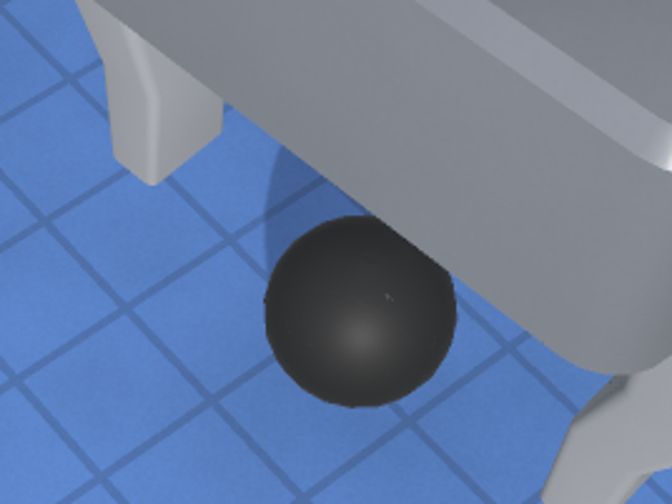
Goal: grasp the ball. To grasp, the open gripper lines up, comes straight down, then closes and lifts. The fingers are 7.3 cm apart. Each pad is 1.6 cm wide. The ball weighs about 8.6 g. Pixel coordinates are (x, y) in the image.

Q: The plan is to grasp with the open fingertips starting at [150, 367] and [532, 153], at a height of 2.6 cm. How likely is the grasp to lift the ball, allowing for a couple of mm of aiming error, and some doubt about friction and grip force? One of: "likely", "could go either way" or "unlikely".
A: unlikely
